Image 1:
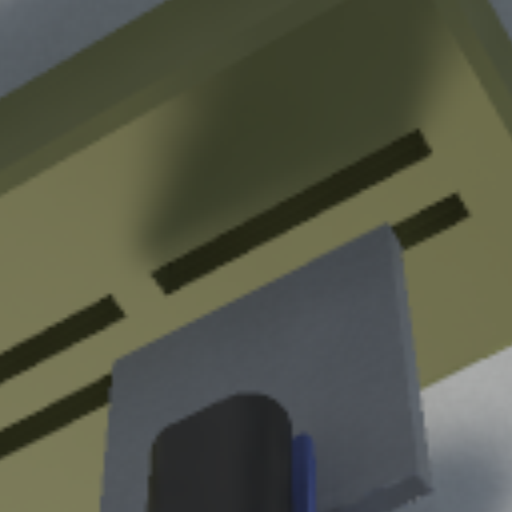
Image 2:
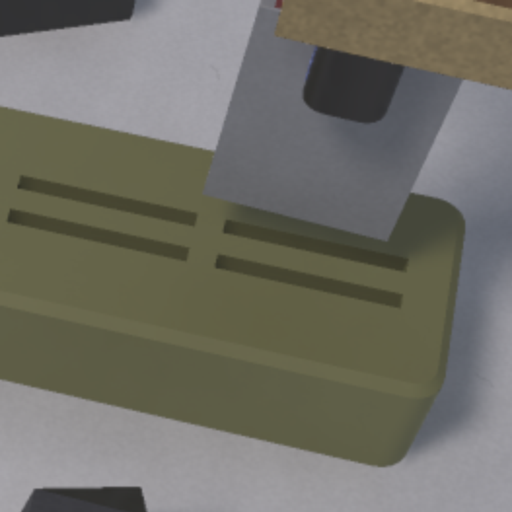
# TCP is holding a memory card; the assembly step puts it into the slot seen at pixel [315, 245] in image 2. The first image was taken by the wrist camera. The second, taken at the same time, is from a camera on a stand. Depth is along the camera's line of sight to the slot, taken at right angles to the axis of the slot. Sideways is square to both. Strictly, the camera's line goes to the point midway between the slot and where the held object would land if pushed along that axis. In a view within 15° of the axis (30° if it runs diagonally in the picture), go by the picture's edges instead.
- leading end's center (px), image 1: (254,302)
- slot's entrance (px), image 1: (288,214)
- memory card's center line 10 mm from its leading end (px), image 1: (255,373)
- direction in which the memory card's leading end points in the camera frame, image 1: [0.00, -0.60, 0.80]
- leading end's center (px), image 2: (295,212)
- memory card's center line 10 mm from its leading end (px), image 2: (315,159)
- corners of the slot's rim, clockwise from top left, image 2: (225,219), (408,258), (406,272), (222,232)
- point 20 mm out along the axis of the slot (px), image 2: (354,137)
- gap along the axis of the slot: 7 mm
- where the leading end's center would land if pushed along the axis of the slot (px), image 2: (282,249)
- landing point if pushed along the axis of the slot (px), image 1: (256,256)
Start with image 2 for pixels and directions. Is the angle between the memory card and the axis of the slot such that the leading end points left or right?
left
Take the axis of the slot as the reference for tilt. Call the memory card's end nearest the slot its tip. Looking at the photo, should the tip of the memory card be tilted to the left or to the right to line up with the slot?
To the right.
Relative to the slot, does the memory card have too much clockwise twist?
Yes.
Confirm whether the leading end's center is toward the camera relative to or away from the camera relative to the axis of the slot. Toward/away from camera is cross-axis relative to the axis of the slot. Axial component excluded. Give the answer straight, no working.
toward
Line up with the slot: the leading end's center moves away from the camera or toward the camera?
away
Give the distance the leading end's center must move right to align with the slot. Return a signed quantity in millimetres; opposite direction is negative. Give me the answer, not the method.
4
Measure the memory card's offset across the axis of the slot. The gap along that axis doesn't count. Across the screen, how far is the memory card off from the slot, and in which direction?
4 mm to the left
